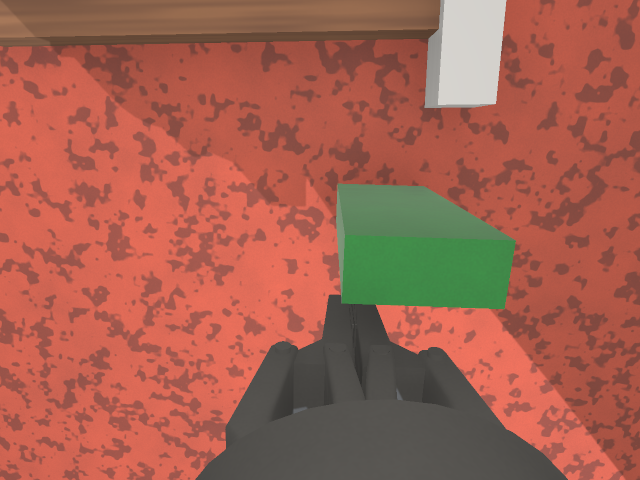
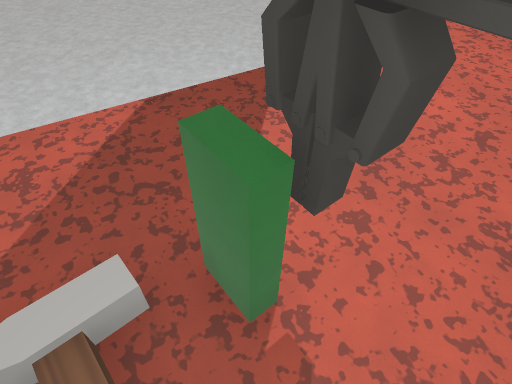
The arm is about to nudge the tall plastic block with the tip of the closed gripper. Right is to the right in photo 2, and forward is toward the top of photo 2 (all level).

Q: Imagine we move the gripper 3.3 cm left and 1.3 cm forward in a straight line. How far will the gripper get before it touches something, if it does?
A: About 2.2 cm
